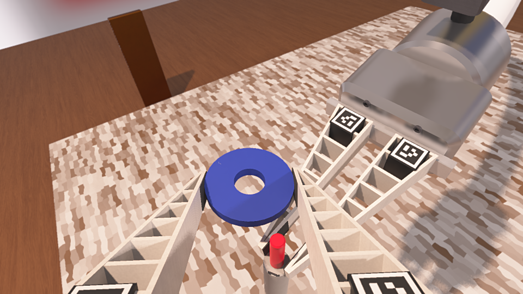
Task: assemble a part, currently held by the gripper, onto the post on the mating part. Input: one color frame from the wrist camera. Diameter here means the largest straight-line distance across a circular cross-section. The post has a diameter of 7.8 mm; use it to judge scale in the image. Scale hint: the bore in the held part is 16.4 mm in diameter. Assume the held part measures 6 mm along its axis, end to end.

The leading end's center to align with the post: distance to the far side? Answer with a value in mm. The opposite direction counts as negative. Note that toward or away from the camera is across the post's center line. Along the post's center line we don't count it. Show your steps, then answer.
Leading end at (249, 187), post at (277, 240)
Gap along the axis ≈ 3.3 mm
Pushed straight on, it lands at (249, 191)
Its miss has a component of 49.9 px to the far side
Scale that way ≈ 1.74 px/mm
Offset = 49.9 / 1.74 = 28.7 mm
So: -28.7
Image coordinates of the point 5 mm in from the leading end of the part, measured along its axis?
(249, 182)
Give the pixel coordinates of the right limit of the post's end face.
(284, 239)
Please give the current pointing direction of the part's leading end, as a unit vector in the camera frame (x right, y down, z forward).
[-0.03, 0.67, 0.74]
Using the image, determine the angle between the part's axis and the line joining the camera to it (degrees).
35 degrees
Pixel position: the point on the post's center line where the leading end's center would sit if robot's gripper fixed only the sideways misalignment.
(277, 236)
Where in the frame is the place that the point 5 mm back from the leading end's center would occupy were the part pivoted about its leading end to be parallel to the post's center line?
(249, 182)
